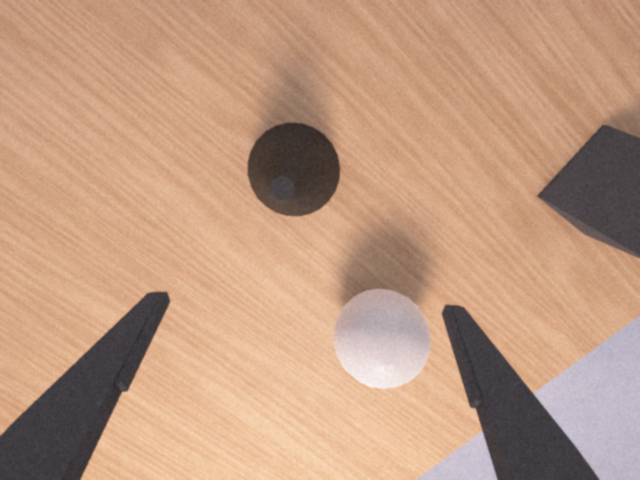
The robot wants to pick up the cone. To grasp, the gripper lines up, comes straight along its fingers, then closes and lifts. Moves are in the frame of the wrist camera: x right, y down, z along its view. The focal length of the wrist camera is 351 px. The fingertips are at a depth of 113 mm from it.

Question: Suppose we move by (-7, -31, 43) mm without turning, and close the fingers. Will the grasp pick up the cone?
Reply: No.
